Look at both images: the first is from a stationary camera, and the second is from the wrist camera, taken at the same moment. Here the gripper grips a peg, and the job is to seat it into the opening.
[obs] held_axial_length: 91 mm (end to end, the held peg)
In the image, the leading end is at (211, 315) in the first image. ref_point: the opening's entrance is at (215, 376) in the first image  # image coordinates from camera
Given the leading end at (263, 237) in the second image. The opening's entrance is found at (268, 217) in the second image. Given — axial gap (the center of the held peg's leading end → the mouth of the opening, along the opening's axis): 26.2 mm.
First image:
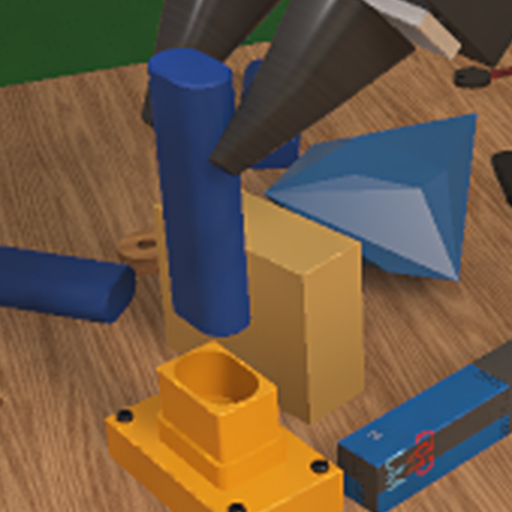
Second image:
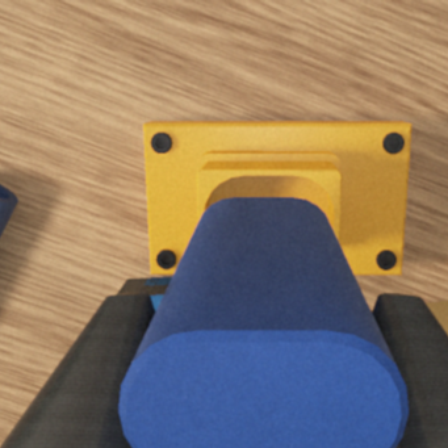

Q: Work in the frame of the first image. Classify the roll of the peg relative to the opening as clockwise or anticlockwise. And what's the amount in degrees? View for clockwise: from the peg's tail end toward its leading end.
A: 0°

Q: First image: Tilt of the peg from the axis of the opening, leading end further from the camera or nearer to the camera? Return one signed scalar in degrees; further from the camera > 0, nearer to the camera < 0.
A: 0

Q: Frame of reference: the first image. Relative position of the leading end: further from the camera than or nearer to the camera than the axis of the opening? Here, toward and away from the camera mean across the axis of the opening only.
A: nearer

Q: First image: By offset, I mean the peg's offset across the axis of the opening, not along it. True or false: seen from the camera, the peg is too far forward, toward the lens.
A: True

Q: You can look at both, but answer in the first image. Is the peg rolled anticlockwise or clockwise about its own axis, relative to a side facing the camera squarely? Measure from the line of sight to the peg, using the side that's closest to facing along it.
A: anticlockwise
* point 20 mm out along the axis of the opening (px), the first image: (211, 328)
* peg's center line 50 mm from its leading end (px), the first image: (199, 183)
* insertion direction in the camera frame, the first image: [0.05, 0.84, 0.54]
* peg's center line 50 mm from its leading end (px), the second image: (263, 302)
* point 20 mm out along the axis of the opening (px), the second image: (269, 233)
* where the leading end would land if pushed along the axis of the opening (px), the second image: (264, 216)
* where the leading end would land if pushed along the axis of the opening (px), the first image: (217, 379)
